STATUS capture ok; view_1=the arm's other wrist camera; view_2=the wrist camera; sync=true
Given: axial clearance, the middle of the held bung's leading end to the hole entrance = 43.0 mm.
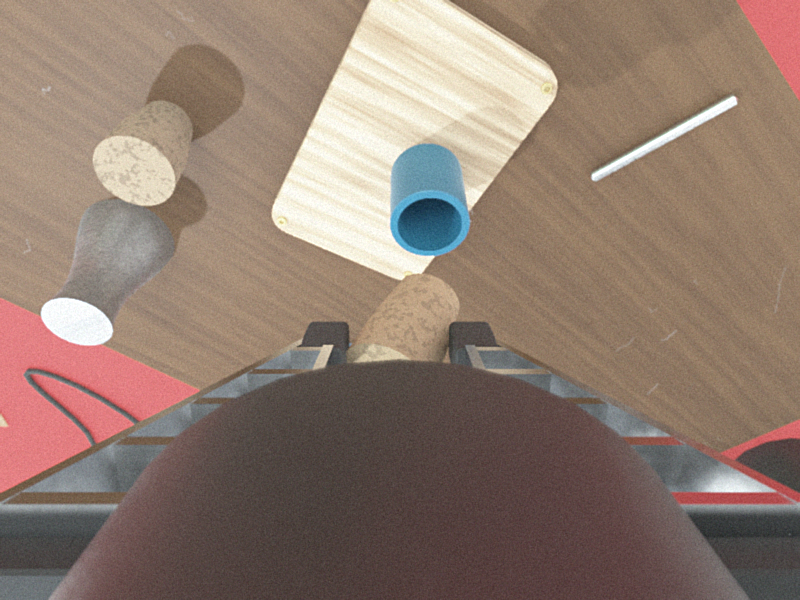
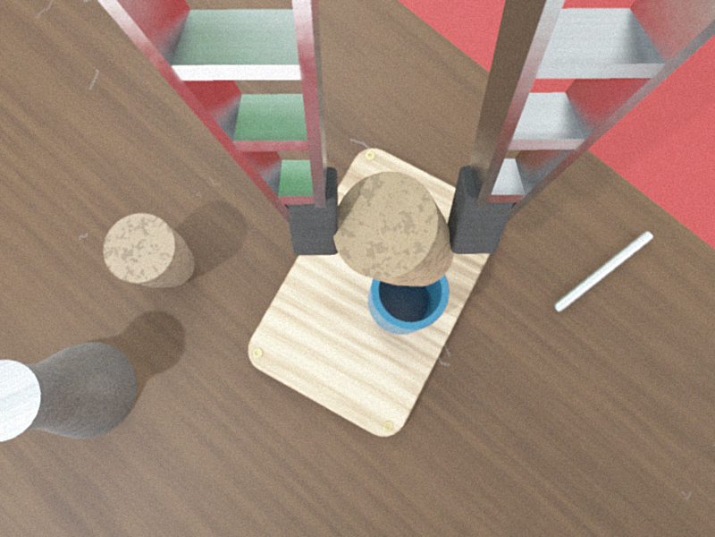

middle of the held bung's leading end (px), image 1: [427, 299]
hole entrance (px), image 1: [429, 225]
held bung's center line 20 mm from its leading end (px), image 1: [401, 347]
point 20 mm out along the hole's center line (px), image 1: [432, 261]
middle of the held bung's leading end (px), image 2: [419, 251]
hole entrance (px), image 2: [410, 290]
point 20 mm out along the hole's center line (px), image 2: [417, 281]
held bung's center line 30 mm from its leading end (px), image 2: [384, 225]
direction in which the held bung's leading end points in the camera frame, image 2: [0.37, 0.16, 0.92]
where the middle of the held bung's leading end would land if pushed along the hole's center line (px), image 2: [402, 277]
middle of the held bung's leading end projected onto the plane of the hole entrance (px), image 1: [423, 214]
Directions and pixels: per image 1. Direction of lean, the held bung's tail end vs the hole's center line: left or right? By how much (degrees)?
left, 22°
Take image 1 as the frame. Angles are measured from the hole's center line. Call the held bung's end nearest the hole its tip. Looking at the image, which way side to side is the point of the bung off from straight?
Right
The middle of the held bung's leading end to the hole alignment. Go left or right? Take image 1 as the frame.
right
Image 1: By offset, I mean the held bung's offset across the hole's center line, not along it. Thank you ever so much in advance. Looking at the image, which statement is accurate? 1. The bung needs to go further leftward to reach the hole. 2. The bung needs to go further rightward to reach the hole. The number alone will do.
2
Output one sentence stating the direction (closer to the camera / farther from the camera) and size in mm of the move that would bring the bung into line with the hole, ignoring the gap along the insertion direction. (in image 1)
Move it 4.9 mm farther from the camera.
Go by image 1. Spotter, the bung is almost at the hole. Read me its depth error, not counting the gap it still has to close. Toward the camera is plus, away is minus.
+4.9 mm
